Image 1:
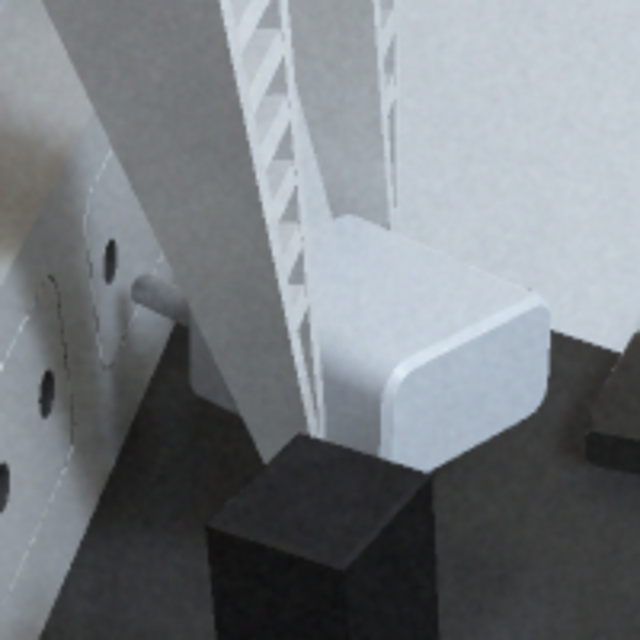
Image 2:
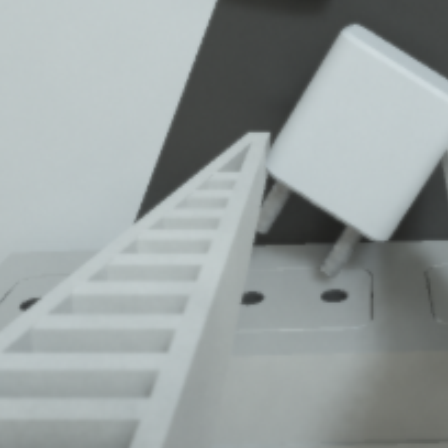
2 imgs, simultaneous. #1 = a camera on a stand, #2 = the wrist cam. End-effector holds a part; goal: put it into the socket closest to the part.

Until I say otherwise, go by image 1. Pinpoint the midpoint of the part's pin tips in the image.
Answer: (192, 264)
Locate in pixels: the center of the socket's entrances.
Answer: (128, 223)
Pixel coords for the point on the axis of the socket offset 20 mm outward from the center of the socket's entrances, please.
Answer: (274, 232)
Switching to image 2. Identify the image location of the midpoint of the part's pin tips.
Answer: (293, 250)
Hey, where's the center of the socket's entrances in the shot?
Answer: (292, 297)
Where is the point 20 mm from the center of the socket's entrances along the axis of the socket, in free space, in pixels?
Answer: (288, 212)
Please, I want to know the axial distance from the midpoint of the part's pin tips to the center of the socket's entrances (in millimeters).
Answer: 8.3 mm
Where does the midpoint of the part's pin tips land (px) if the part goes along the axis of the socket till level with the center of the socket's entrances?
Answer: (294, 284)
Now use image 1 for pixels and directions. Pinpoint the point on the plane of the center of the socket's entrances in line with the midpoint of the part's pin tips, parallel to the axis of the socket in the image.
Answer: (132, 260)
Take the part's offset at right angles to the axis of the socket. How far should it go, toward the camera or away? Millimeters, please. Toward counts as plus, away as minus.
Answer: +3.4 mm
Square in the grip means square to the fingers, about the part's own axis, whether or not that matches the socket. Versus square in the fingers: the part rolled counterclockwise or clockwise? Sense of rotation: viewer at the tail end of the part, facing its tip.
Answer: Clockwise
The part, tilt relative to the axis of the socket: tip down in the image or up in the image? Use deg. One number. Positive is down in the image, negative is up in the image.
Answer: -16
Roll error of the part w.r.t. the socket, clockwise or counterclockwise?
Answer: Clockwise
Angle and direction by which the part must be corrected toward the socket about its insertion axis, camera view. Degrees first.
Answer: 8° counterclockwise
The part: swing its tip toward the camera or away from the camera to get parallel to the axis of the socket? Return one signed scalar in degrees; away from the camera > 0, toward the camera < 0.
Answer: -29
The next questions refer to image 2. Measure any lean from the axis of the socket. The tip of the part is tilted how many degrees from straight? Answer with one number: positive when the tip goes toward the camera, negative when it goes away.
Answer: -6°
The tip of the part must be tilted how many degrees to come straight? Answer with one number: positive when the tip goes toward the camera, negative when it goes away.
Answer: +6°
